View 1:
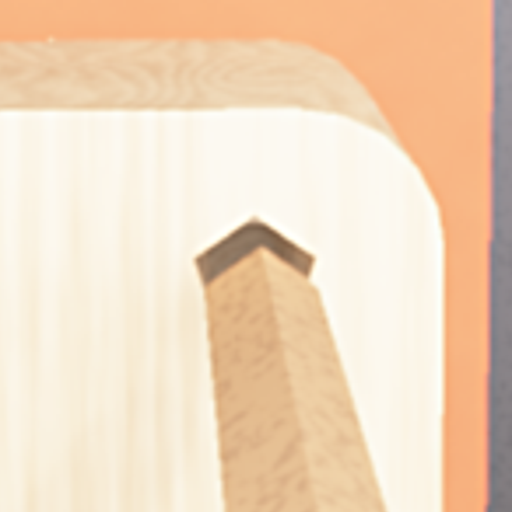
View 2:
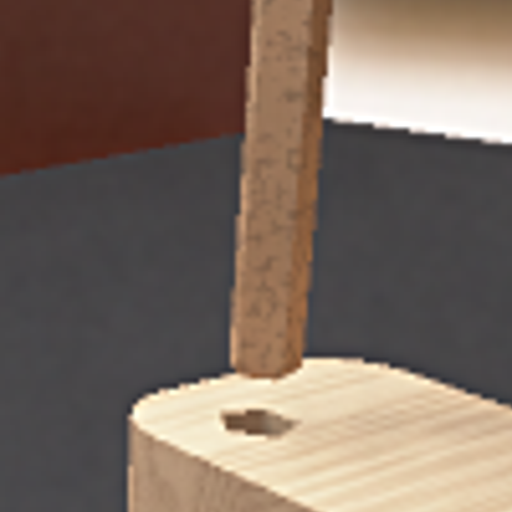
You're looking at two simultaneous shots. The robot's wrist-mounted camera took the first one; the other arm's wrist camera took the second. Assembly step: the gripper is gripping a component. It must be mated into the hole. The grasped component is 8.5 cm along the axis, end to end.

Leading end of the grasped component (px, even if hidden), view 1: (260,304)
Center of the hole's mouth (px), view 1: (254,277)
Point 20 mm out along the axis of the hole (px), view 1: (268,348)
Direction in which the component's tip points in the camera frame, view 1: [0.00, -0.13, 0.99]
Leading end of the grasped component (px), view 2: (263,371)
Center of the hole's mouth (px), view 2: (258,422)
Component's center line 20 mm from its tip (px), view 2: (275,212)
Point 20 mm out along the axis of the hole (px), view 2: (269,267)
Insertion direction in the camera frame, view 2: [-0.05, 0.96, 0.27]
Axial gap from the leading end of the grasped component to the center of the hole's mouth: 7 mm
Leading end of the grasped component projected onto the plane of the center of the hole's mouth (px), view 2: (259,421)
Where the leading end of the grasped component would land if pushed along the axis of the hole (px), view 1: (256,282)
